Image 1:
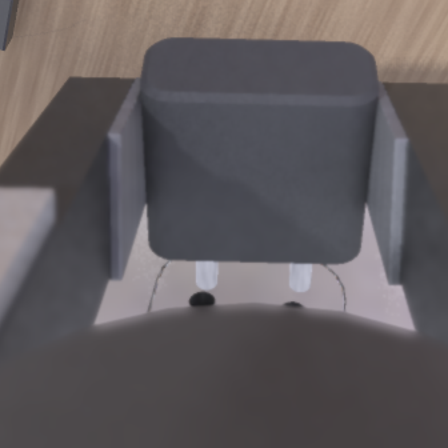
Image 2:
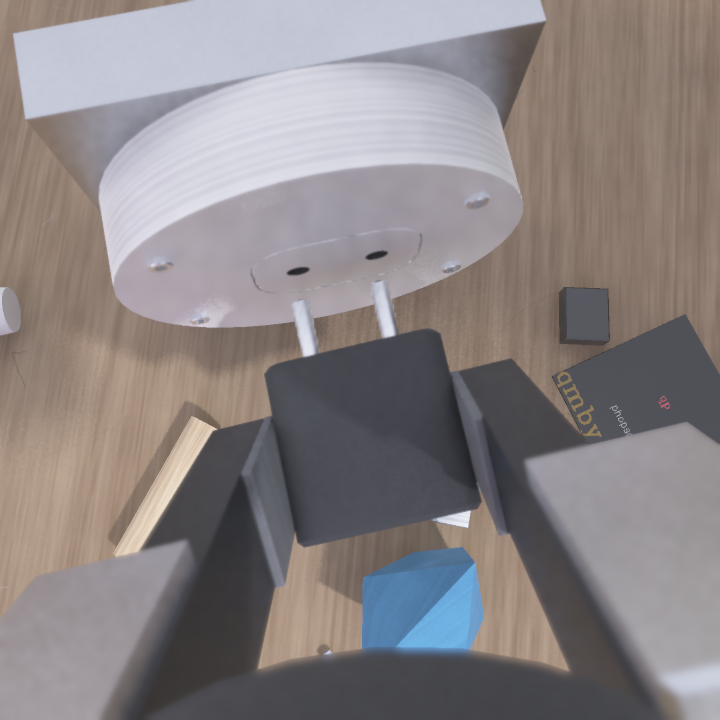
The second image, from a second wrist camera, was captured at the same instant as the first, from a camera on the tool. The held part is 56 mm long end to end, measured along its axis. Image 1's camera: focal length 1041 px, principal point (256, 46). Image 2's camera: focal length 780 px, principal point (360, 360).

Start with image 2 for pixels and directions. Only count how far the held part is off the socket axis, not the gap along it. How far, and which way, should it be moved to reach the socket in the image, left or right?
1.1 mm right
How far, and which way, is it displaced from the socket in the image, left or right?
1.1 mm left
